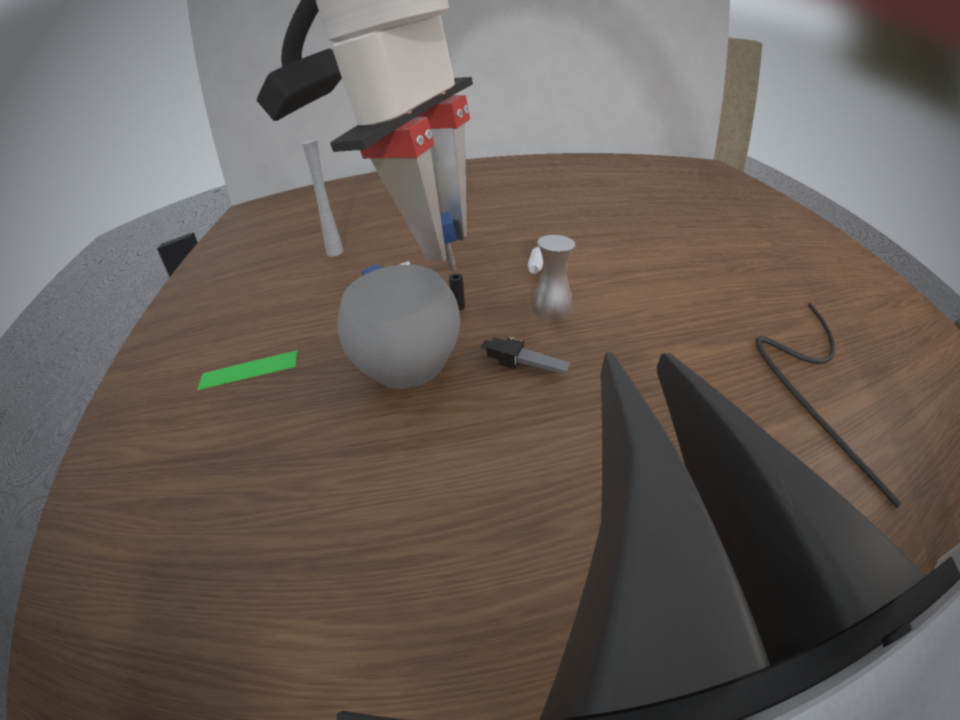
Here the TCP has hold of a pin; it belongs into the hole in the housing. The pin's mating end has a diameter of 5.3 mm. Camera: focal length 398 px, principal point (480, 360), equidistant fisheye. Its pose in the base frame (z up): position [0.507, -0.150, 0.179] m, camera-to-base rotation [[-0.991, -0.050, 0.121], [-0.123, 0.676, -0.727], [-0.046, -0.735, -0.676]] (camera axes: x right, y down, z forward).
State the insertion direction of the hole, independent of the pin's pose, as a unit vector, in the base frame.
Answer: [0.00, 0.00, -1.00]
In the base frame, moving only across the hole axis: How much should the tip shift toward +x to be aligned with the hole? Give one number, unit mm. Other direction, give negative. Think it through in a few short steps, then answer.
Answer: Move to the right ≈ 1.4 mm, along [-0.98, -0.22, 0.00]
Move further from the camera ≈ 1.1 mm, along [0.22, -0.98, 0.00]
x: 1.4 × -0.98 + 1.1 × 0.22 = -1.1 mm
Answer: -1.1
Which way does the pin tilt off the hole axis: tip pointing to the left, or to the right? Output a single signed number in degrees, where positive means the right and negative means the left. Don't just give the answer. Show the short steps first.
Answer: Tip at (453, 269)
30 mm back along its center line: (444, 236)
If it were straight, that would be at (449, 232)
The difference has a component of 5.6 px to the left
At about 1.45 px/mm, that's 5.6 / 1.45 = 3.9 mm
Its upper end leans asin(3.9 / 30) = 7° that way, so its tip points to the right
Answer: 7
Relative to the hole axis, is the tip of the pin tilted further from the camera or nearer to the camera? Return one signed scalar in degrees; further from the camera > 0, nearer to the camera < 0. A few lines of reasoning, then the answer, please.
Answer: If it were straight, the pin would be seen about 61° from end-on
It's seen about 52° from end-on
Its upper end leans 61 - 52 = 9° nearer to the camera, so its tip points further from the camera
Answer: 9
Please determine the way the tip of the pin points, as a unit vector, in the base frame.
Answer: [-0.09, -0.17, -0.98]
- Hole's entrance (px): (455, 277)
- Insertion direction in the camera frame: [0.05, 0.74, 0.68]
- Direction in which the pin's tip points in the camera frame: [0.16, 0.61, 0.78]
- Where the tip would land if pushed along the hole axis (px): (453, 277)
